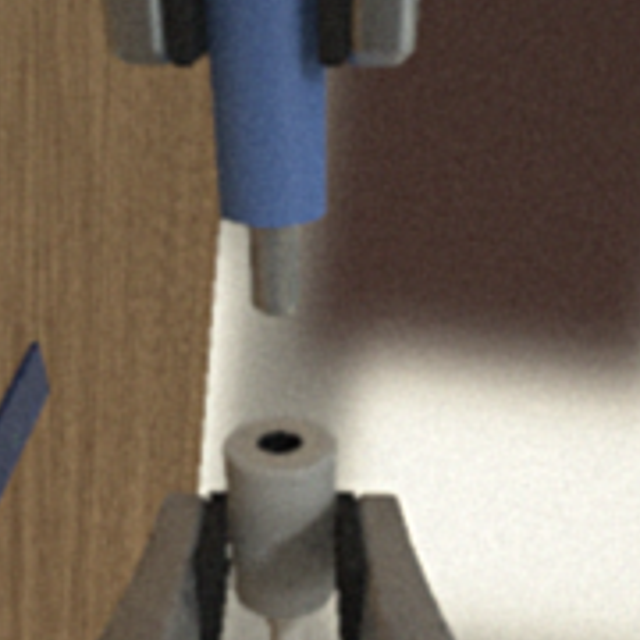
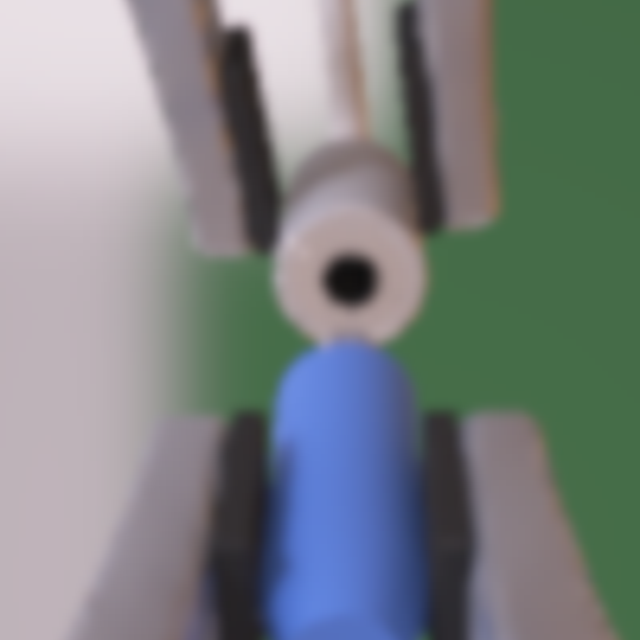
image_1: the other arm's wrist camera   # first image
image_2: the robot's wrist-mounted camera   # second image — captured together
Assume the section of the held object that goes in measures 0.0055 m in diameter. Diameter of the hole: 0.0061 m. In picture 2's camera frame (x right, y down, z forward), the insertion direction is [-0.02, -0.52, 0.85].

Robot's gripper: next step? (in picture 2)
It's lined up and straight, so guide it straight in.
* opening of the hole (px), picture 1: (279, 442)
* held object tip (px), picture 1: (275, 309)
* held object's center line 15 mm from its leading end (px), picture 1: (271, 170)
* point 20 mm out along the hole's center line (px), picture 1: (274, 288)
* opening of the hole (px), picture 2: (351, 280)
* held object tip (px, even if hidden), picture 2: (349, 353)
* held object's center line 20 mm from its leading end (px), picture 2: (347, 457)
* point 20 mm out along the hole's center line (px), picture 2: (349, 363)
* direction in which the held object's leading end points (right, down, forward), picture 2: [-0.02, -0.52, 0.85]
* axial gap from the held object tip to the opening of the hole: 1.75 cm
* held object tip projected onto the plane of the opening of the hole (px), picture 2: (350, 281)
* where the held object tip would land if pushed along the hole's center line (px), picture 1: (280, 442)
